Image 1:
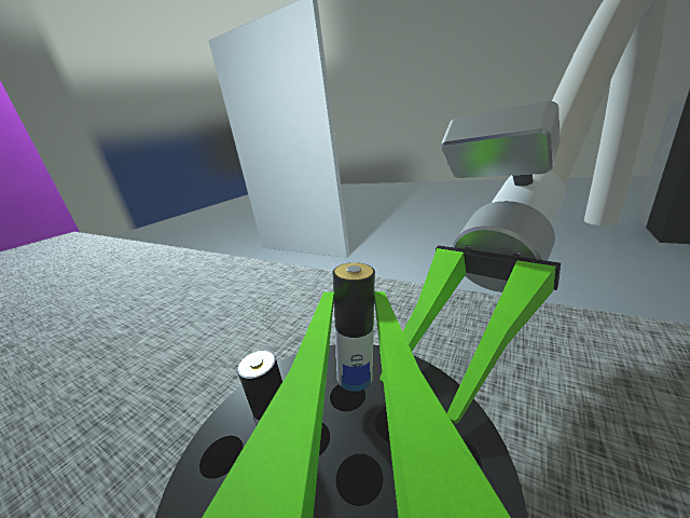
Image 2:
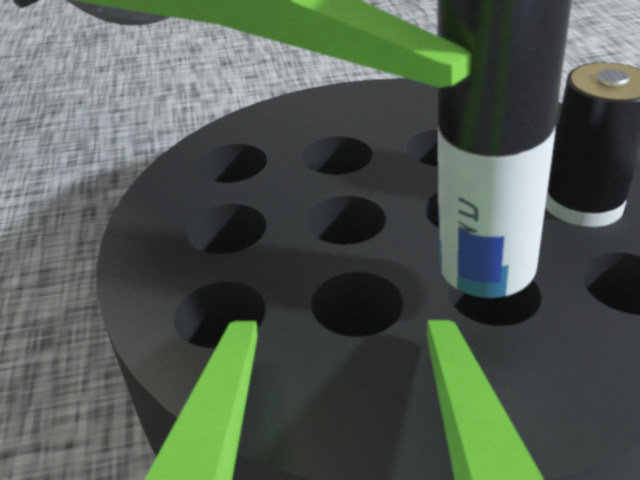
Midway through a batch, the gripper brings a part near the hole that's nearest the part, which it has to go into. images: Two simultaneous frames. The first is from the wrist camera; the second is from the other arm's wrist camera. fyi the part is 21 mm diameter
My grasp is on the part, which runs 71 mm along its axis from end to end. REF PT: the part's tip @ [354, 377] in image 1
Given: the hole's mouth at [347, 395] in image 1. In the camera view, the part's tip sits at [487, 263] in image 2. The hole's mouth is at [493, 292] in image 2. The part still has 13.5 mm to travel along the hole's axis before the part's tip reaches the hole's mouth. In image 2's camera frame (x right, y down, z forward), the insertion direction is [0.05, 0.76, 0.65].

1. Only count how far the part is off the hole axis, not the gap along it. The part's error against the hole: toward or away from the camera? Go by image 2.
Toward
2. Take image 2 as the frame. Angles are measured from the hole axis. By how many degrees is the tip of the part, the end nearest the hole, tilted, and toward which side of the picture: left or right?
3° to the right
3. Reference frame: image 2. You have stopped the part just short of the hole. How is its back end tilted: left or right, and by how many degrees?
Left, 3°
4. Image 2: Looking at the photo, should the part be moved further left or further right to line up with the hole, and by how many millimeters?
Further right, 2 mm
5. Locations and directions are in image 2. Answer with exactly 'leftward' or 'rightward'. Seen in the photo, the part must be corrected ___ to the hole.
rightward
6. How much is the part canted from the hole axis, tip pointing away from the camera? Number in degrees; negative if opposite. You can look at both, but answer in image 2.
5
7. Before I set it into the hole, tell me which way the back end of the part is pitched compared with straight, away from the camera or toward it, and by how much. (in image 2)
Toward the camera by 5°
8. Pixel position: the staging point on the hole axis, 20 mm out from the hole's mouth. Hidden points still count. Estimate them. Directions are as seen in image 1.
[343, 370]
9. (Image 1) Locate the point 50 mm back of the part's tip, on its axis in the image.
[354, 305]
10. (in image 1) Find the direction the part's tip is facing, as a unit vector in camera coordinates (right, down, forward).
[0.02, 0.91, 0.40]
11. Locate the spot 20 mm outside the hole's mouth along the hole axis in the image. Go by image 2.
[503, 227]
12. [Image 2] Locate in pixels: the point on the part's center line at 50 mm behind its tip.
[499, 60]
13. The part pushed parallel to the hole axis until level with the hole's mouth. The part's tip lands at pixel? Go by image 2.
[481, 306]
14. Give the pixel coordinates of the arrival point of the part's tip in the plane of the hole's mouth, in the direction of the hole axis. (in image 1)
[357, 393]
